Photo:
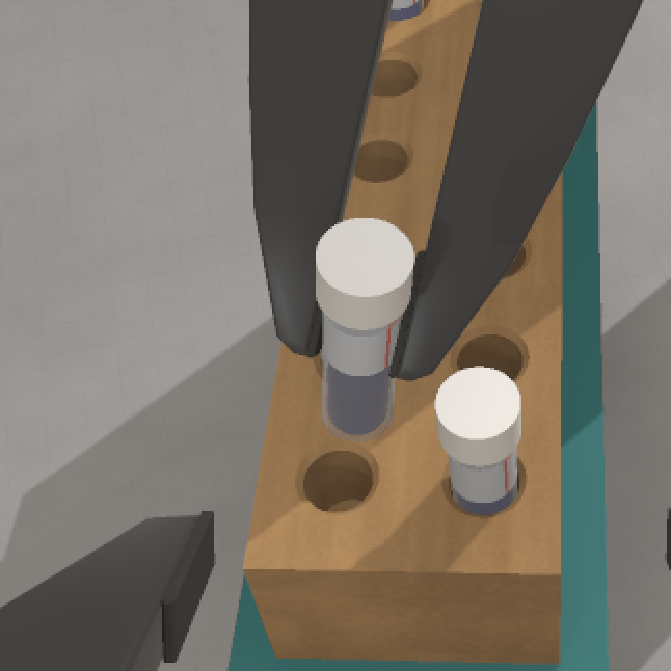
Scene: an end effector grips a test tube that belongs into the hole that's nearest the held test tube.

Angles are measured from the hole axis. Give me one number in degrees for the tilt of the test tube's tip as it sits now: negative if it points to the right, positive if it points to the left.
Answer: +7.1°
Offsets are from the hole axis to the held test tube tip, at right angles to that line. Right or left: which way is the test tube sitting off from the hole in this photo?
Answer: right
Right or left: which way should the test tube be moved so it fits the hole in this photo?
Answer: left
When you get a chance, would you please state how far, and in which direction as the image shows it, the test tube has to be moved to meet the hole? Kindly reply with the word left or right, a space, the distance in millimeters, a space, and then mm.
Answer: left 5 mm
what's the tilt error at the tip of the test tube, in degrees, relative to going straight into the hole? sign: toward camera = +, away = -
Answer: -4.2°
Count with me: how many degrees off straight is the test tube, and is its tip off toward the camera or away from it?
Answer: 4.2 degrees, away from the camera.
